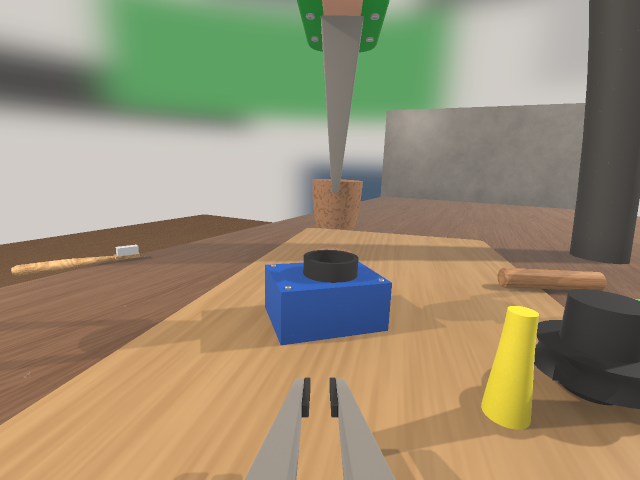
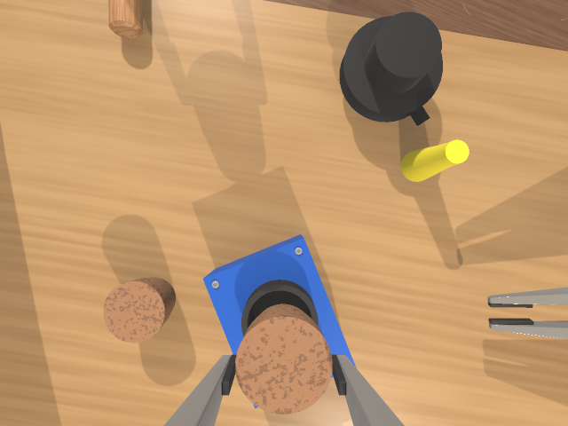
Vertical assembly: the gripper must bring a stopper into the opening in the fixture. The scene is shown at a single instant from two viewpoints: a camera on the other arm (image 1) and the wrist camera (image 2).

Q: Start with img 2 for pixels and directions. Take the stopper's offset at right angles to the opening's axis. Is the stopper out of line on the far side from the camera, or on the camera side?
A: On the camera side, 2.1 mm.

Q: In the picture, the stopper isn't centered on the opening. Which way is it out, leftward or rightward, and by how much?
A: Rightward, 1.6 mm

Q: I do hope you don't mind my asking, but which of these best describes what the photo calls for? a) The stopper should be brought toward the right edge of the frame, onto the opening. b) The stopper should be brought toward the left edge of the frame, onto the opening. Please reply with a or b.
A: b
